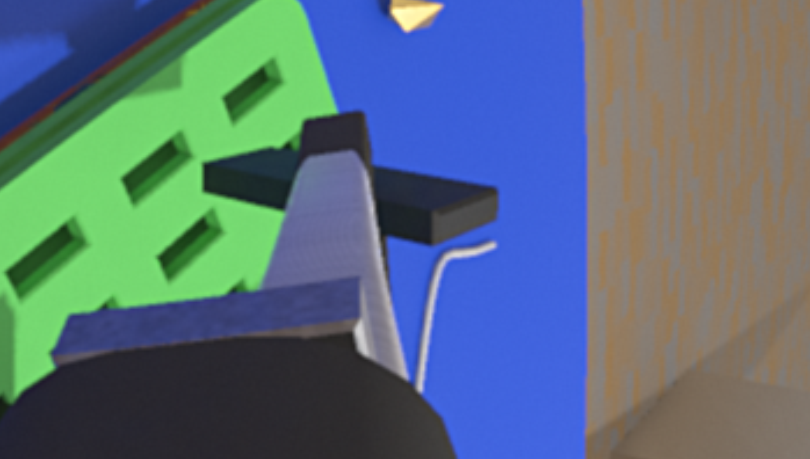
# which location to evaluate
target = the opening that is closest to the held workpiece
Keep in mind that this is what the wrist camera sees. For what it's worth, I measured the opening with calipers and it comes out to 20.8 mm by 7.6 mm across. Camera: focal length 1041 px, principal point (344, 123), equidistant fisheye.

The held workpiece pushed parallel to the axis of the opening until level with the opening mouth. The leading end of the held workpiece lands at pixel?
(140, 153)
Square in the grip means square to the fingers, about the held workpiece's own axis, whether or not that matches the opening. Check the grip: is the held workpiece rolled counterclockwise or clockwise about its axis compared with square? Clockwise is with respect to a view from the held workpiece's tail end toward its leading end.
clockwise
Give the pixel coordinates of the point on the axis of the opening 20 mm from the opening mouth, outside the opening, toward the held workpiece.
(219, 176)
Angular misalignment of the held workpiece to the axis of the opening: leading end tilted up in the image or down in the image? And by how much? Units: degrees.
up, 2.3°
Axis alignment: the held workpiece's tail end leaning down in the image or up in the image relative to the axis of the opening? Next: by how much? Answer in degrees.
down, 2.3°
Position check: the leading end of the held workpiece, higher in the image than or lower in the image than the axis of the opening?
higher
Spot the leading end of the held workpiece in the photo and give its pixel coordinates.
(234, 168)
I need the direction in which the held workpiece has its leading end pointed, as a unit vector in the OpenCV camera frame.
[-0.76, -0.12, 0.64]
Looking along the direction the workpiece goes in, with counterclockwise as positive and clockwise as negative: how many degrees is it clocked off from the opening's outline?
-22.7°
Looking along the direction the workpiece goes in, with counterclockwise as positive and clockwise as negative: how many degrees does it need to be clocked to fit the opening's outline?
22.7°
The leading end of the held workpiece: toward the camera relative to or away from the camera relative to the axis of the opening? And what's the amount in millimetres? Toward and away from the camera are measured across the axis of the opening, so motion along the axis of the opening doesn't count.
toward, 6 mm
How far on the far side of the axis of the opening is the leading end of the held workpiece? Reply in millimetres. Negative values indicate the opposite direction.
-6
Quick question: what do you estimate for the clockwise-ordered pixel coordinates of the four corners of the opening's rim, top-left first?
(122, 178), (183, 129), (194, 156), (134, 206)
